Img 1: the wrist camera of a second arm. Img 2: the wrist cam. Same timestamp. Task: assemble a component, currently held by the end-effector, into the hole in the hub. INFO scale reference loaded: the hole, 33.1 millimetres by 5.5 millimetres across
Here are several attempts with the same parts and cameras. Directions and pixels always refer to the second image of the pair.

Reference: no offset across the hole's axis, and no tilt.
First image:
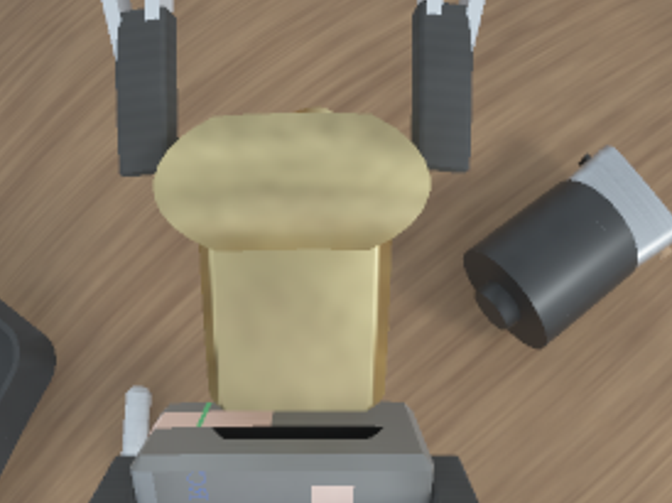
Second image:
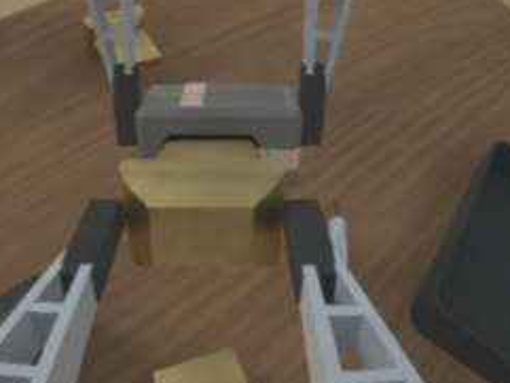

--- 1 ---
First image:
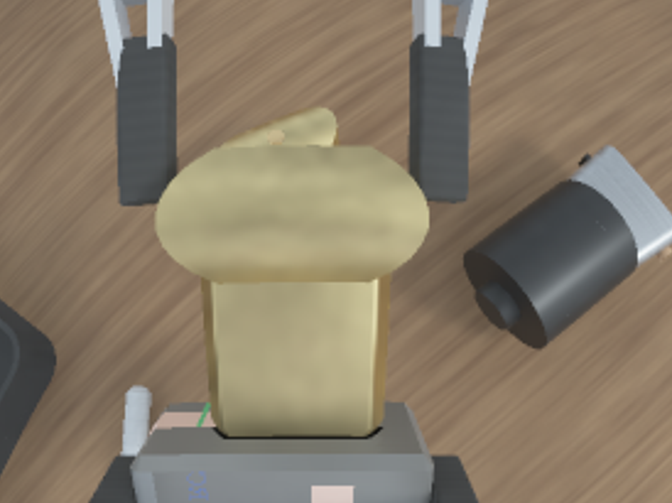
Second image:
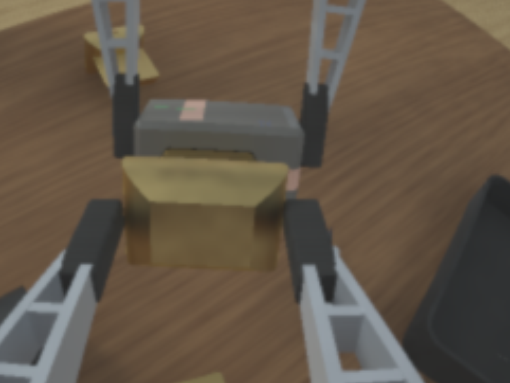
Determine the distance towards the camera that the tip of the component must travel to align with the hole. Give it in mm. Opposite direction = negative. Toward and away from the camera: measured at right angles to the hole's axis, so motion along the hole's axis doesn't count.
0.0
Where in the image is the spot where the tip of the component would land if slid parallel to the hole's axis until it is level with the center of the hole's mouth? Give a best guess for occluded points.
[208, 157]

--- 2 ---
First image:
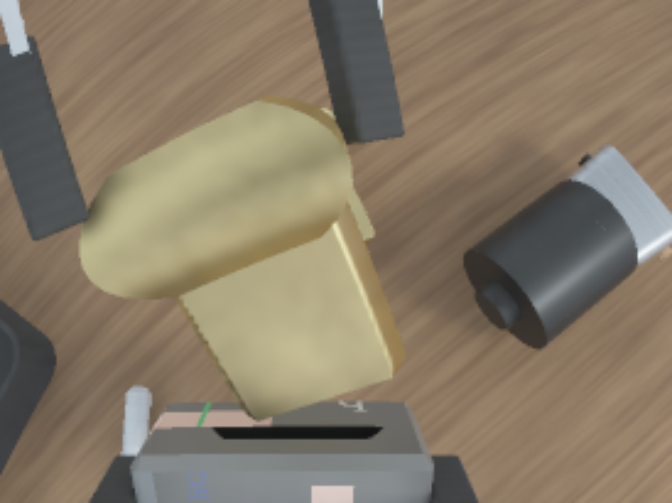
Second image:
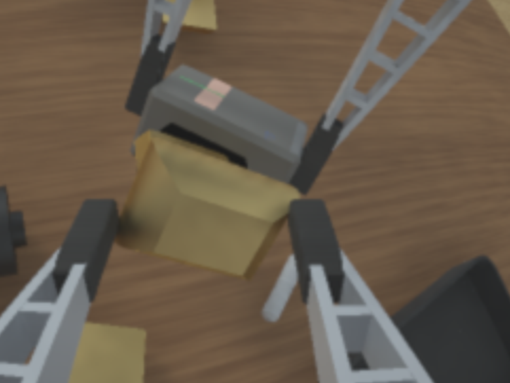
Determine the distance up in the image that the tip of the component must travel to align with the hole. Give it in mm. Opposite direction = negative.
-2.2
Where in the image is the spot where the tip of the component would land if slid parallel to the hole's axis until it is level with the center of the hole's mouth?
[192, 139]

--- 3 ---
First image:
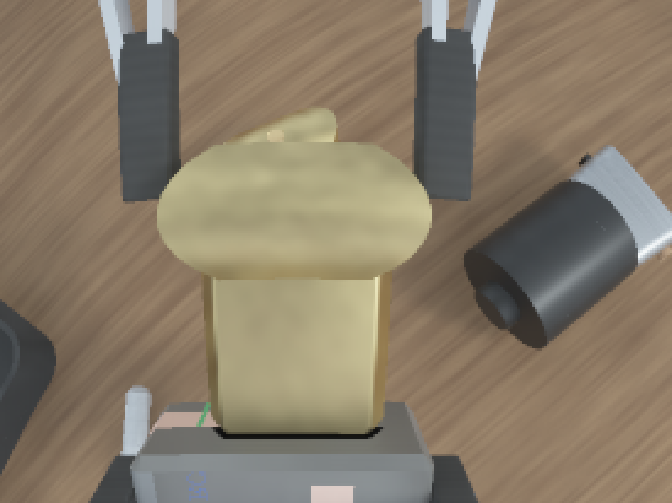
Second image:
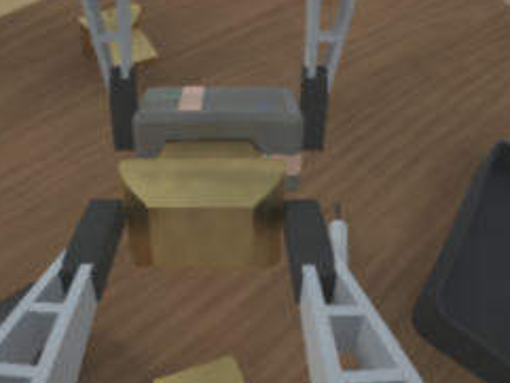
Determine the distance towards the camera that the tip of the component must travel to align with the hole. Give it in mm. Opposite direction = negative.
0.0
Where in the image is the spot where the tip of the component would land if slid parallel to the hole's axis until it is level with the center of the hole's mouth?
[209, 146]

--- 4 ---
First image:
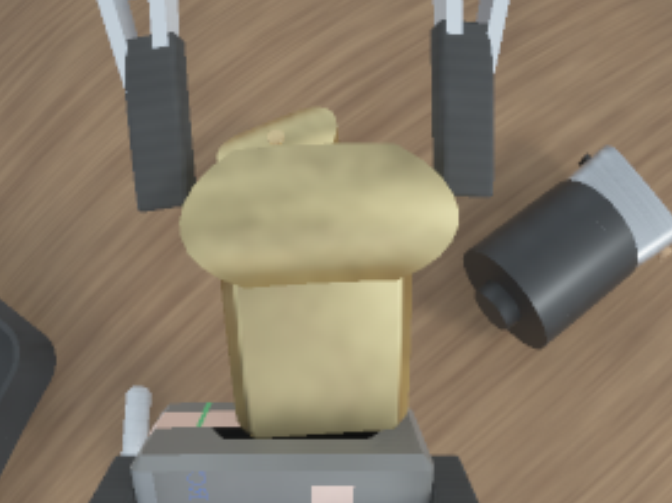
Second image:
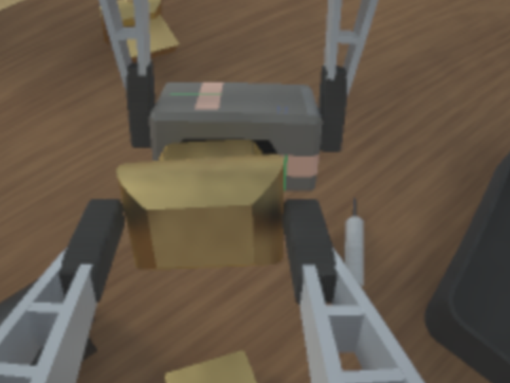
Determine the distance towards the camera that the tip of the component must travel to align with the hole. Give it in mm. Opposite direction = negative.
1.0
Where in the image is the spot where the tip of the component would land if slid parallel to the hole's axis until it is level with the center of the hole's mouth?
[210, 146]

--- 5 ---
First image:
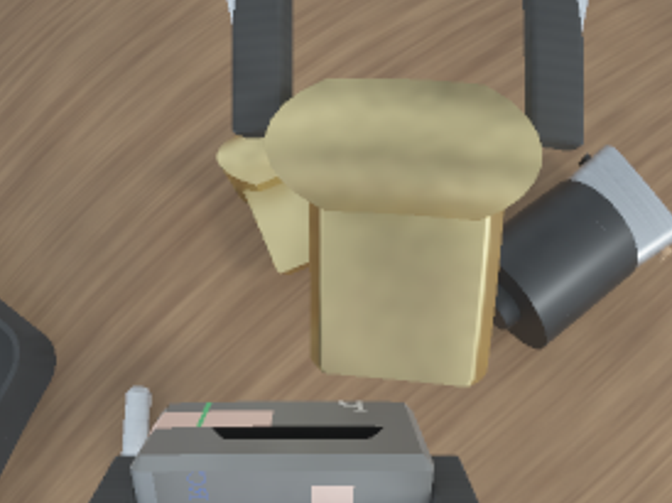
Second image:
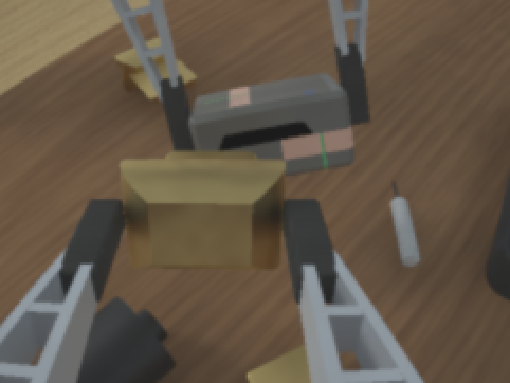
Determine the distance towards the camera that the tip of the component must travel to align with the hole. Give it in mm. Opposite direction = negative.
3.6
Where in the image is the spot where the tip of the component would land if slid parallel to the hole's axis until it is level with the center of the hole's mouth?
[213, 146]
